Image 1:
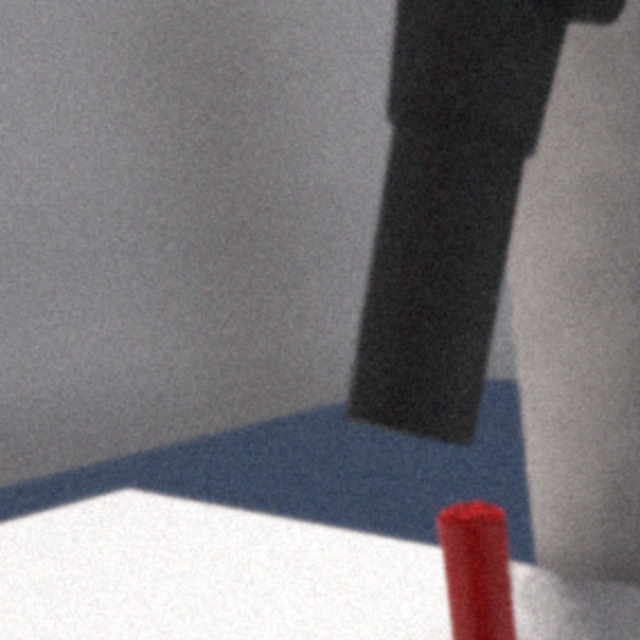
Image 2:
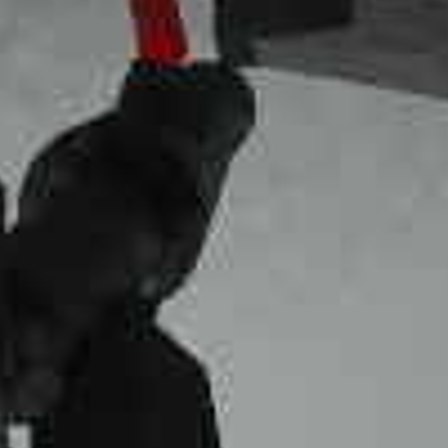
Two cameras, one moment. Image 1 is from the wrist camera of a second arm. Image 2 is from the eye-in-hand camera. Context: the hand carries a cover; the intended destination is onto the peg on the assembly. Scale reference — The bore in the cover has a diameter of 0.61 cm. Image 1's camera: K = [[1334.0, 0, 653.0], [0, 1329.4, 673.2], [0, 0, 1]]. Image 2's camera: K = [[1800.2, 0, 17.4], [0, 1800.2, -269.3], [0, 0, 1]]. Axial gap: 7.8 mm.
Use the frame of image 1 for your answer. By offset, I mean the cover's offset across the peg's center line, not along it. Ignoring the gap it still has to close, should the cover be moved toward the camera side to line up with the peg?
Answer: No

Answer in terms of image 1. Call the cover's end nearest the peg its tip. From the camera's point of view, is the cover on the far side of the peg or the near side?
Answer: The near side

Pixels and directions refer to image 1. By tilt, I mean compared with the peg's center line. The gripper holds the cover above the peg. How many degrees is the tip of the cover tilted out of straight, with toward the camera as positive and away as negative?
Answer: +11°

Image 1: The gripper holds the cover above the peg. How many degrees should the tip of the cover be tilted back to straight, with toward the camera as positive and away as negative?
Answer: -11°
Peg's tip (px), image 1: (470, 509)
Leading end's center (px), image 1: (408, 434)
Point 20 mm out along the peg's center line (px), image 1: (444, 271)
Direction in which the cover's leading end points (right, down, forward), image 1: [-0.20, 0.97, 0.15]
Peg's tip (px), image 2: (162, 52)
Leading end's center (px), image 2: (208, 107)
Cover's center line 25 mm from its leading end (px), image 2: (168, 152)
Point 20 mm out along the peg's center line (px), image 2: (177, 126)
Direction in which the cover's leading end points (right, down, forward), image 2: [0.26, 0.02, 0.96]
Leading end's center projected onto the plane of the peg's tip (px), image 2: (202, 79)
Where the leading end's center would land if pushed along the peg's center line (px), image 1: (420, 525)

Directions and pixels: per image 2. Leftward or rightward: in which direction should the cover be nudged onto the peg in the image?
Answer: Leftward
